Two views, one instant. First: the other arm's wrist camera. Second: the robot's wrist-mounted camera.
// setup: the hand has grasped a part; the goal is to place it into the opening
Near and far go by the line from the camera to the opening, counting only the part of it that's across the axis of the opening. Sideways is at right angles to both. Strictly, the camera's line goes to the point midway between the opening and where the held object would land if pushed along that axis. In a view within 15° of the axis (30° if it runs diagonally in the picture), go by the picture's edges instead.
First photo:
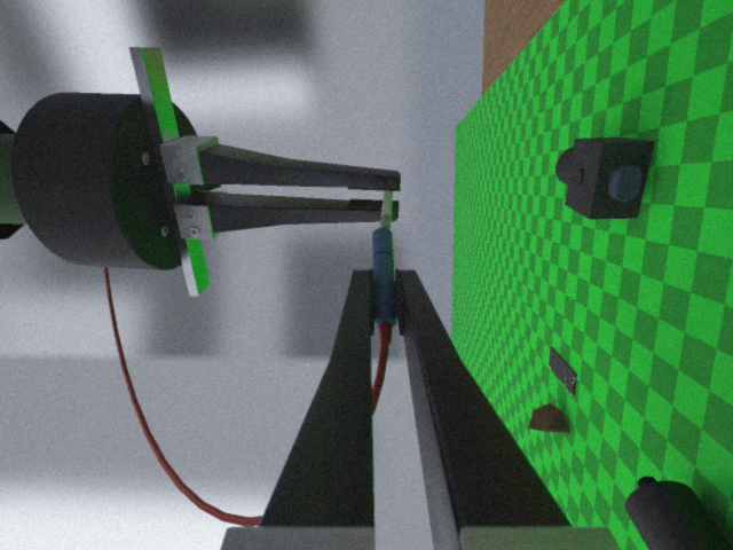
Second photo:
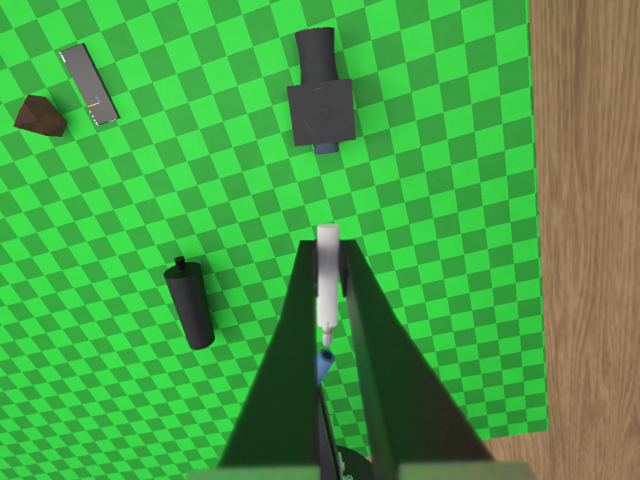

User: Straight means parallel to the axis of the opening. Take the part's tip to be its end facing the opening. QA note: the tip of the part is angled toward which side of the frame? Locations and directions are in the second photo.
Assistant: Right

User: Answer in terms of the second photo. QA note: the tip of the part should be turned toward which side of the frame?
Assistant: Left

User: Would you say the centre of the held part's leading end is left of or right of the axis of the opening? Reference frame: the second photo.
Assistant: left

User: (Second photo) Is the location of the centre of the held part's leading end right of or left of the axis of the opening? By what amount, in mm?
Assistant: left, 2.5 mm
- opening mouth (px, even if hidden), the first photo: [382, 233]
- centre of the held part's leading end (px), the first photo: [384, 229]
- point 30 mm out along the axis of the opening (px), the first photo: [380, 181]
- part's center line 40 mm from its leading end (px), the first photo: [388, 196]
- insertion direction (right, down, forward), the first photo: [0.00, 0.80, -0.60]
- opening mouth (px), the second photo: [327, 355]
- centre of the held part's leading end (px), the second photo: [327, 344]
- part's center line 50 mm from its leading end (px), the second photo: [328, 235]
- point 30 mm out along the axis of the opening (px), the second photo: [359, 304]
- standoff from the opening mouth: 4.5 mm
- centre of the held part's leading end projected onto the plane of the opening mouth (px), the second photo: [322, 351]
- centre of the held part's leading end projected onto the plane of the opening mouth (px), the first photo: [385, 237]
